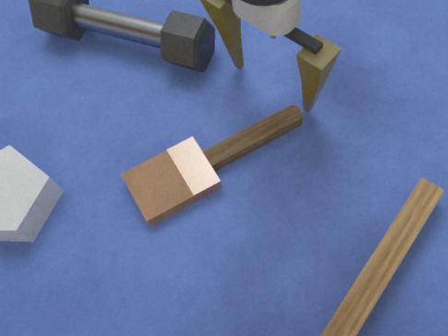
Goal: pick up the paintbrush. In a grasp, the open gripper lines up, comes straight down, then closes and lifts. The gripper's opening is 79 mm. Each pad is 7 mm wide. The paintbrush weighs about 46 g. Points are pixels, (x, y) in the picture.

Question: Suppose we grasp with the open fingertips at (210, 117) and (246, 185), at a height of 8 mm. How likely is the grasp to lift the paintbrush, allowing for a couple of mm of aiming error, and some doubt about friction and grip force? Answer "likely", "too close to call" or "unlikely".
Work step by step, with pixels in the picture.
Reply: Way in: clear.
The fingers overlap it by 4 mm from their tips.
Width at the pads: 17 mm
Once gripped, the pads press on it head-on.
Weight: about 46 g
Center of mass: (202, 164), 26 mm horizontally from the middle of where it's gripped
The pads can hold that.
Answer: likely
